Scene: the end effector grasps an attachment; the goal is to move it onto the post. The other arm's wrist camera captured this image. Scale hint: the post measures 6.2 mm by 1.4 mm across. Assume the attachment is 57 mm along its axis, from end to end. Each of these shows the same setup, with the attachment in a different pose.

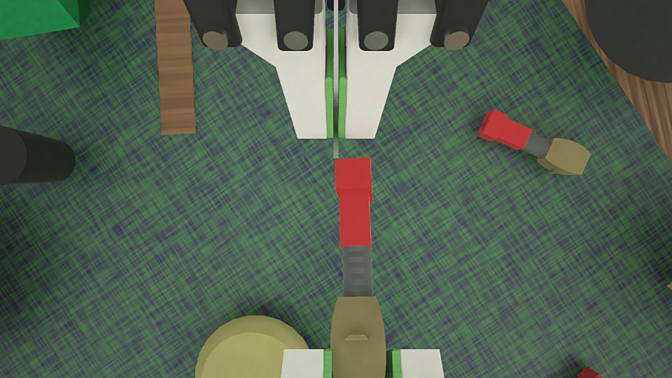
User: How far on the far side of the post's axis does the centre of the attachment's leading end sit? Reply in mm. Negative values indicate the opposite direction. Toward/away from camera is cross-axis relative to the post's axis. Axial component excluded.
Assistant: 0

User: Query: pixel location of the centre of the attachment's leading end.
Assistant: [354, 168]

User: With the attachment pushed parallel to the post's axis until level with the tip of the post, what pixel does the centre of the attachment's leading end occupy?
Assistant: [354, 162]

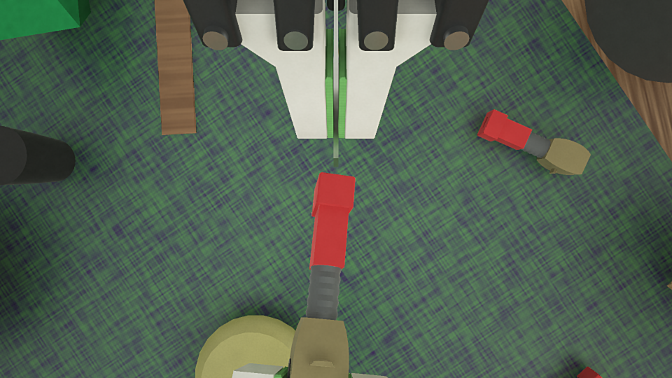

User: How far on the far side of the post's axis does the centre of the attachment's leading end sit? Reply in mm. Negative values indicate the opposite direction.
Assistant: -1

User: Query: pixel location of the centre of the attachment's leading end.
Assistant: [333, 183]

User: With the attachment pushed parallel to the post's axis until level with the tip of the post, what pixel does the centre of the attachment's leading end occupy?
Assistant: [334, 161]

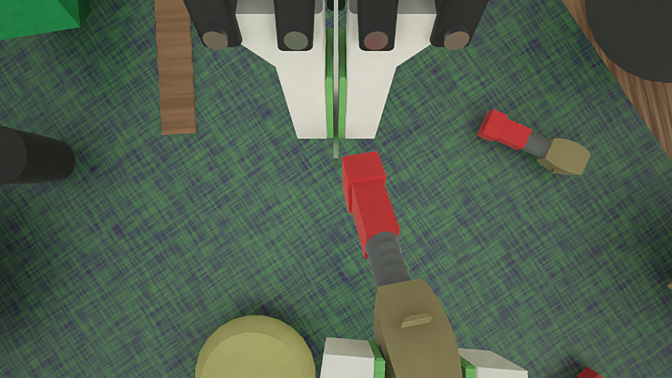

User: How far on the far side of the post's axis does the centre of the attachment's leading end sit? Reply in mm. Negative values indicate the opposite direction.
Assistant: -4

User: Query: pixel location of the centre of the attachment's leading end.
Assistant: [359, 171]

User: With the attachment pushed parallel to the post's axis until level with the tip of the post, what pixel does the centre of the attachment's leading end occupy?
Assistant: [359, 157]

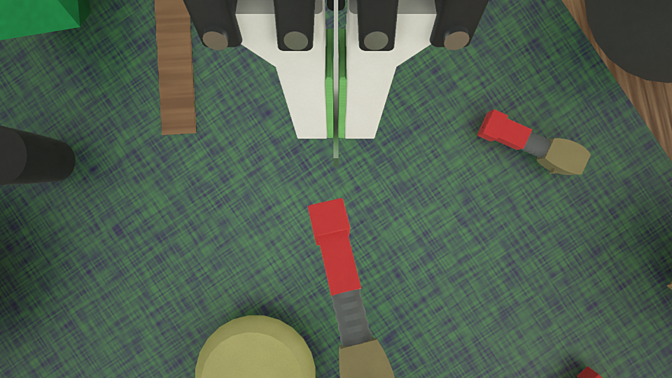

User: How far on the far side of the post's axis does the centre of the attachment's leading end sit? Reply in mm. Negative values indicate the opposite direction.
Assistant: 2

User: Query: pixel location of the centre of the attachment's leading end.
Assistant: [325, 208]

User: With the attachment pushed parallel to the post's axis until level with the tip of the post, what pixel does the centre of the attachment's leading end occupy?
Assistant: [326, 165]

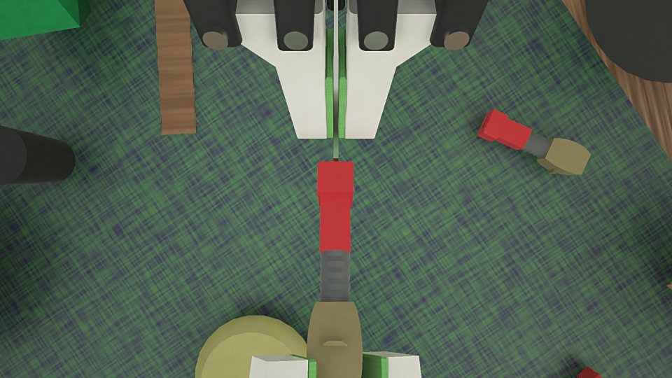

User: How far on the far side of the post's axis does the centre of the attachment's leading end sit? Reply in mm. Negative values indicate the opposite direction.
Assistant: 0

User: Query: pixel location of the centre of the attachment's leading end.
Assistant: [335, 171]

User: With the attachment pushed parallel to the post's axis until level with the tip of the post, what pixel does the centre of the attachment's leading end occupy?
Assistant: [335, 162]

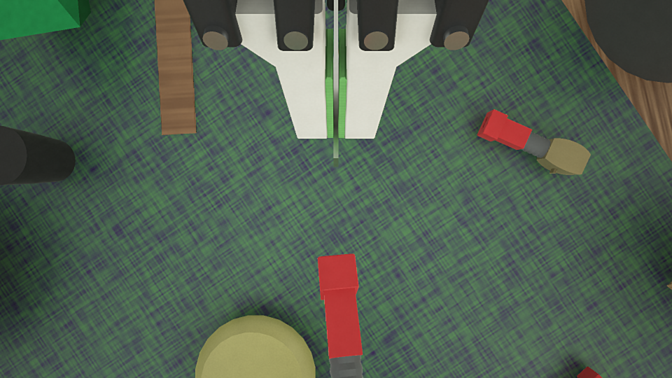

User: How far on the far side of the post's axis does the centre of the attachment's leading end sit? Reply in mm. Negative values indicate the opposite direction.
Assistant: 3

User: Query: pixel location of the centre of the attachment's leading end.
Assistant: [335, 262]

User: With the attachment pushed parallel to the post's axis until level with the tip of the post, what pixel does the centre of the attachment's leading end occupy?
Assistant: [335, 167]

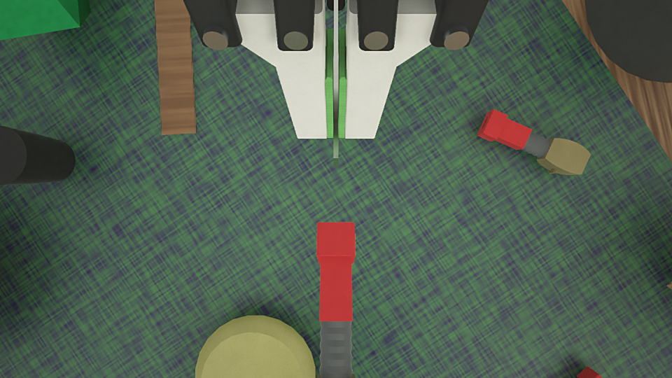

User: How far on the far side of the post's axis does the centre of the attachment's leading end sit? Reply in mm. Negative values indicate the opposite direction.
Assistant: 0

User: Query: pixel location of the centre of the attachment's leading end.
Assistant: [335, 228]

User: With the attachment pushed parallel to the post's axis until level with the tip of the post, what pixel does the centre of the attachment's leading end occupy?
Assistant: [335, 162]

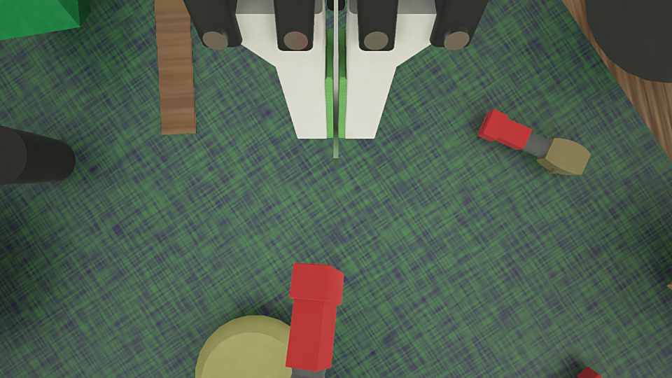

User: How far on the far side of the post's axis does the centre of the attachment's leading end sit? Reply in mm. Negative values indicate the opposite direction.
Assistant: 1

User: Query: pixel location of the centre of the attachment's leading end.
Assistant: [320, 268]

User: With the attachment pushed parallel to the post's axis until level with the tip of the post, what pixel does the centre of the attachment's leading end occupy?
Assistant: [321, 163]
